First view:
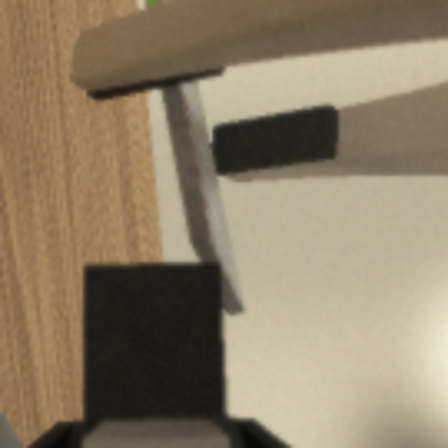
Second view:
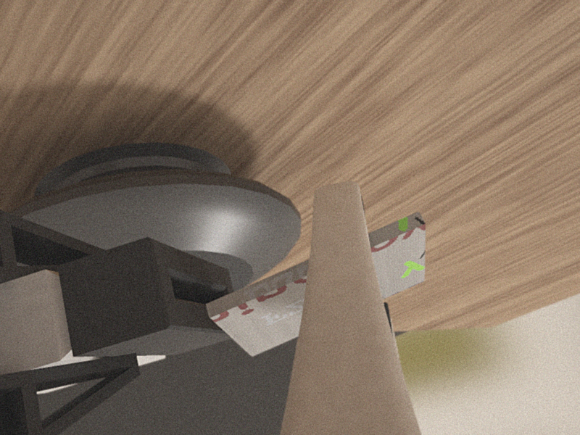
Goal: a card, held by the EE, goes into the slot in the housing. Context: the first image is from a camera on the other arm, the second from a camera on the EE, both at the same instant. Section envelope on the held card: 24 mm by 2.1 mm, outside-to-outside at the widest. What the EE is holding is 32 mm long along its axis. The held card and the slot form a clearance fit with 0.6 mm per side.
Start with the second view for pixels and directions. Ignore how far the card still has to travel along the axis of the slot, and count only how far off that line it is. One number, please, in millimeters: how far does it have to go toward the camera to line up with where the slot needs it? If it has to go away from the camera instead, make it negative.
-1 mm
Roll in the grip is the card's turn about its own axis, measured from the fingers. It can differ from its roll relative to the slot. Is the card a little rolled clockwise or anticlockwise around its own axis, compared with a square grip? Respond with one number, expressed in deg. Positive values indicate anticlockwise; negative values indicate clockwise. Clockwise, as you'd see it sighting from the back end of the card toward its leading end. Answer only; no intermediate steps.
23
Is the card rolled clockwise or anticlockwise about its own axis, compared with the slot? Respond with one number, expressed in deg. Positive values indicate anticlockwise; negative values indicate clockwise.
-12
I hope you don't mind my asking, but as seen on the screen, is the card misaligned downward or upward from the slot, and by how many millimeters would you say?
Downward, 7 mm
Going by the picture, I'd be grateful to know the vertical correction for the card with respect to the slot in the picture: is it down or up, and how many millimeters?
Up, 7 mm
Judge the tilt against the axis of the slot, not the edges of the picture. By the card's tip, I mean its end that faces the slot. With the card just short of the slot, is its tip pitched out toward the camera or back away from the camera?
Out toward the camera
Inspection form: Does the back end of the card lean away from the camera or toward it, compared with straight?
The back end leans 7° away from the camera.
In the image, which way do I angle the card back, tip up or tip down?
Tip up
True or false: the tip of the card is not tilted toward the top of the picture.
True
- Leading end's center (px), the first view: (220, 281)
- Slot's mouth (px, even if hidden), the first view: (153, 306)
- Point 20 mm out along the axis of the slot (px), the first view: (149, 129)
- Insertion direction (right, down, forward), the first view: [0.02, 0.92, -0.38]
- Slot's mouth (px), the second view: (204, 292)
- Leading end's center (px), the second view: (230, 333)
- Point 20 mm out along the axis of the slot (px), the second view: (326, 255)
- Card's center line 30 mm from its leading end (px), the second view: (410, 254)
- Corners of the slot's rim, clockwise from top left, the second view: (171, 272), (226, 289), (231, 308), (176, 296)
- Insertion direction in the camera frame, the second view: [-0.95, 0.30, 0.14]
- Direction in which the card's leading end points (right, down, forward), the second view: [-0.92, 0.40, -0.01]
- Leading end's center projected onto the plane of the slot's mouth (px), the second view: (215, 337)
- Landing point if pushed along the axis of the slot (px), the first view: (221, 304)
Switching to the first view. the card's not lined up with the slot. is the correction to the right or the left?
to the left
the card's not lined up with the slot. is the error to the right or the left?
to the right
